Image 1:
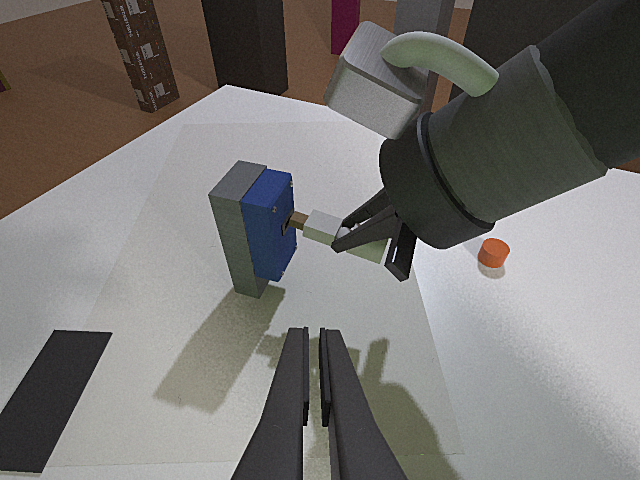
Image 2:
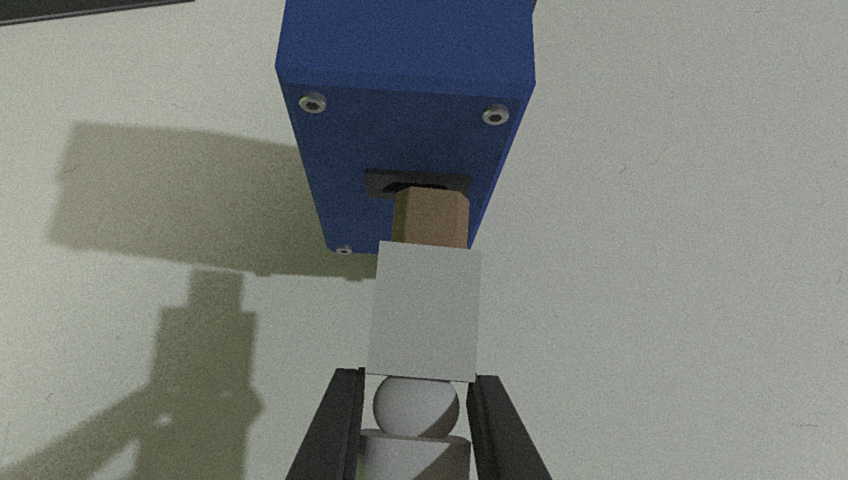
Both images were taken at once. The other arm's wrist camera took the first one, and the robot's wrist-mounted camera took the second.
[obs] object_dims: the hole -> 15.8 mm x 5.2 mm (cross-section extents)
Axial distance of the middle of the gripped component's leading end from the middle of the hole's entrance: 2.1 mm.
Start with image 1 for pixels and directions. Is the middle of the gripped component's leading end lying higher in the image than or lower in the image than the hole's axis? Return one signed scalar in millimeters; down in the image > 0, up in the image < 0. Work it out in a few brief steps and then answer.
Tip at (292, 217), hole at (288, 222)
Gap along the axis ≈ 2.1 mm
Pushed straight in, it lands at (289, 216)
Its miss has a component of 5.7 px up in the image
Scale that way ≈ 1.32 px/mm
Offset = 5.7 / 1.32 = 4.3 mm
Answer: -4.3
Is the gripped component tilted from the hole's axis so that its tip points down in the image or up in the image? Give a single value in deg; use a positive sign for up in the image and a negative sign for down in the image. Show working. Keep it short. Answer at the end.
Tip at (292, 217)
50 mm back along its center line: (354, 238)
If it were straight, that would be at (356, 231)
The difference has a component of 7.7 px down in the image
At about 1.37 px/mm, that's 7.7 / 1.37 = 5.6 mm
Its rear end leans asin(5.6 / 50) = 6° that way, so its tip points up in the image
Answer: +6
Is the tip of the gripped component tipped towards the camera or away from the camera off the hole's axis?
Towards
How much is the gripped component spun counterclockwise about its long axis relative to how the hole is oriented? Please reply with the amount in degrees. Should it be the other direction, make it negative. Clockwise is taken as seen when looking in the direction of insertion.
-1
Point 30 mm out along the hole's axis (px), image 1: (326, 230)
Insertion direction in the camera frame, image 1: [-0.95, -0.22, 0.23]
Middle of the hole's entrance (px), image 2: (417, 189)
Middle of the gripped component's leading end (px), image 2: (433, 192)
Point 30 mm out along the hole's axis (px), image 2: (411, 329)
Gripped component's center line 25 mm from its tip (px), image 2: (423, 314)
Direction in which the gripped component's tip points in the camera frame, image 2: [0.08, -0.96, 0.27]
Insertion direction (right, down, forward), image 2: [0.03, -0.93, 0.38]
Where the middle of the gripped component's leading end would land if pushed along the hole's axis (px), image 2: (433, 183)
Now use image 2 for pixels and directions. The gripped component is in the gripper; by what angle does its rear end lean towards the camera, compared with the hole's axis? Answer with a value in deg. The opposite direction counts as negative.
-7
